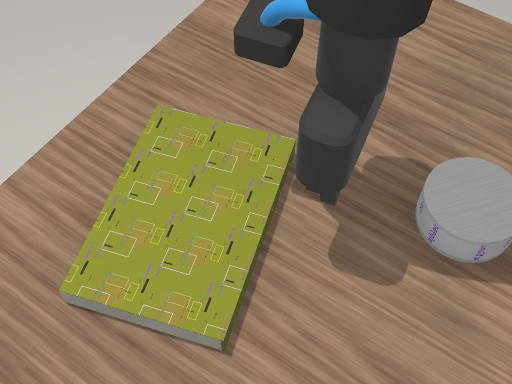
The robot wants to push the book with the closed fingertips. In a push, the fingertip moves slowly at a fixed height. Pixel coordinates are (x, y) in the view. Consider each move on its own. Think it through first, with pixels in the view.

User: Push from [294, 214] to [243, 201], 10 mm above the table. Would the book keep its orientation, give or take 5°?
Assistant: Center of mass: [187, 215]
Looking along the push, its line passes 29 mm right of the center of mass.
Pushing on the right turns it counterclockwise.
Answer: No.

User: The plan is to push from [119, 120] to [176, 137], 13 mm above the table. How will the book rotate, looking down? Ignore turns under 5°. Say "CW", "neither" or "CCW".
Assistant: Center of mass: [187, 215]
Looking along the push, its line passes 74 mm left of the center of mass.
Pushing on the left turns it clockwise.
Answer: CW

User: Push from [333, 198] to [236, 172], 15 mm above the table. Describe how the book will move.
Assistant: Center of mass: [187, 215]
Looking along the push, its line passes 53 mm right of the center of mass.
Pushing on the right turns it counterclockwise.
Answer: It slides, and turns counterclockwise by about 15° (seen from above).

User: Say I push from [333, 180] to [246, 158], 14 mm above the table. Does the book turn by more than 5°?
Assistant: Center of mass: [187, 215]
Looking along the push, its line passes 72 mm right of the center of mass.
Pushing on the right turns it counterclockwise.
Answer: Yes

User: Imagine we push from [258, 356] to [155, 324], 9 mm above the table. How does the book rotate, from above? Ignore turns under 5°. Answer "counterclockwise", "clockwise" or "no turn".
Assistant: Center of mass: [187, 215]
Looking along the push, its line passes 99 mm left of the center of mass.
Pushing on the left turns it clockwise.
Answer: clockwise
